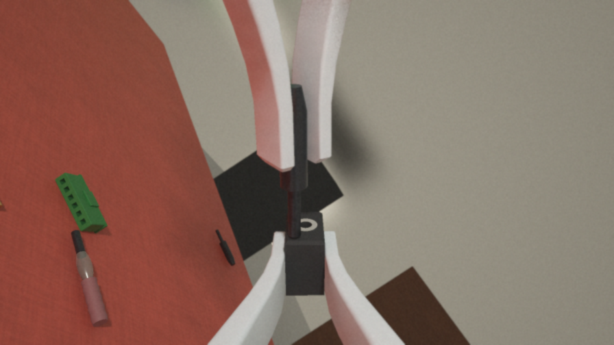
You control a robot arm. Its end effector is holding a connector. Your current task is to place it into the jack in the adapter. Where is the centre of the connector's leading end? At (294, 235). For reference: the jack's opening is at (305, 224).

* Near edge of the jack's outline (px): (305, 228)
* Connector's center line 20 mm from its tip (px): (293, 179)
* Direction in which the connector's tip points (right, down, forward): [0.00, 0.91, 0.40]
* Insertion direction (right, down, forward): [0.00, 0.91, 0.40]
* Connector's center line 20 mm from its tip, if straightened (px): (293, 179)
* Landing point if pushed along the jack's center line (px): (294, 237)
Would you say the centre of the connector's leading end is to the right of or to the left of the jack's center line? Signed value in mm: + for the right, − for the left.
-4
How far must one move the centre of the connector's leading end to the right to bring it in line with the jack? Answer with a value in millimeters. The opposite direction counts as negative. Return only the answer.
4
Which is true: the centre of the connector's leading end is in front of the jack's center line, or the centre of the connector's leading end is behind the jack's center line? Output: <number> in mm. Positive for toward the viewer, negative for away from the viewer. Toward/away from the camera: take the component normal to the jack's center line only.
8
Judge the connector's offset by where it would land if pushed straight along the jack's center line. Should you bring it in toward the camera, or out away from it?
Out away from it
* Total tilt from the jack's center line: 0°
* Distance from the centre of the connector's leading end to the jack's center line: 8 mm
